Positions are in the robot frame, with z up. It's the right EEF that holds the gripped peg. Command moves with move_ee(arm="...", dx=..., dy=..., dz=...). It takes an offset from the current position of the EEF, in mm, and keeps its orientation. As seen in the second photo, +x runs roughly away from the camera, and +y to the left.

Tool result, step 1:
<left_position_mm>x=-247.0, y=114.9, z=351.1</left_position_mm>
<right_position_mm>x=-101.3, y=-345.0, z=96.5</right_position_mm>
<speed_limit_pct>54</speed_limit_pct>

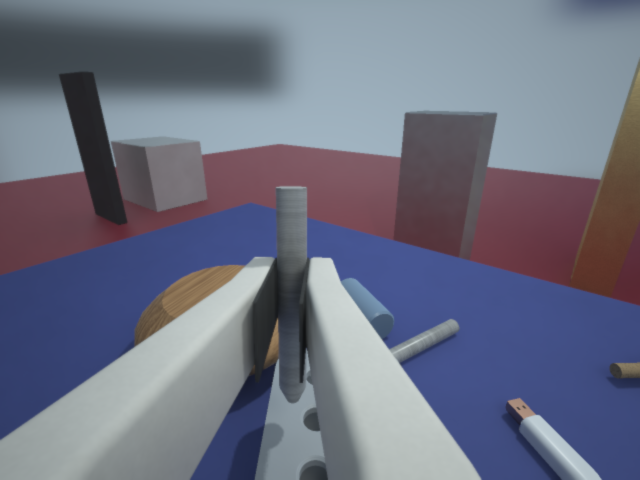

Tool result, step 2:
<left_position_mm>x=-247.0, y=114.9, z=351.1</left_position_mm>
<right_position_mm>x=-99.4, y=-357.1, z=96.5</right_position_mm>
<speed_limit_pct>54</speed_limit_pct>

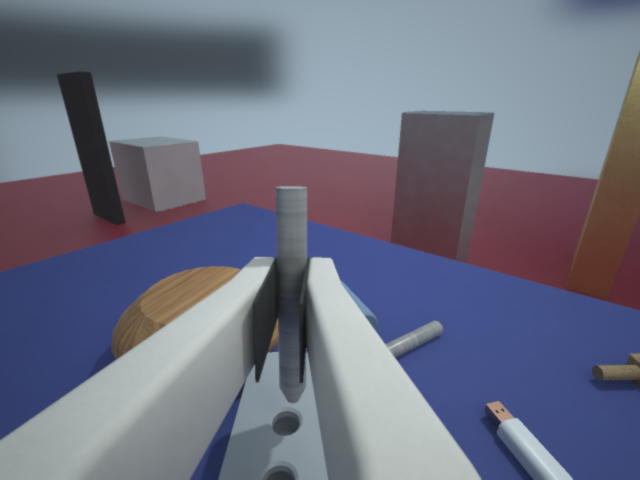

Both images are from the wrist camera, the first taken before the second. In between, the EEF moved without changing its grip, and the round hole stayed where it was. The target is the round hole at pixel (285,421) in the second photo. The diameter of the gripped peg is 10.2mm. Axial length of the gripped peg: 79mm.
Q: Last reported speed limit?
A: 54%
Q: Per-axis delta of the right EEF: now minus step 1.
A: x=1.9, y=-12.1, z=0.0
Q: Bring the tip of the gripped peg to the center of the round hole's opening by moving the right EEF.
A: move_ee(arm="right", dx=0.7, dy=3.2, dz=-12.3)
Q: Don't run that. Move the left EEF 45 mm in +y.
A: move_ee(arm="left", dx=0.0, dy=45.0, dz=0.0)
